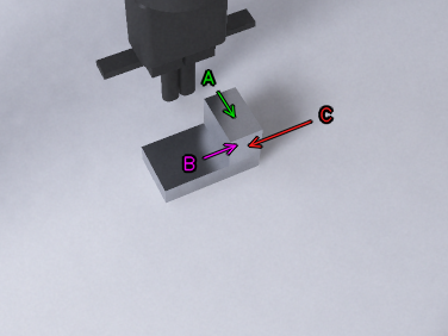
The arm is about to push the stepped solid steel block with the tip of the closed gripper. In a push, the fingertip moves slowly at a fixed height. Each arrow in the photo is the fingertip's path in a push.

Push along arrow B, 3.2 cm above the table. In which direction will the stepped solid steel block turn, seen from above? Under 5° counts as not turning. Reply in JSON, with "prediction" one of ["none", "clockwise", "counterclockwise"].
{"prediction": "counterclockwise"}
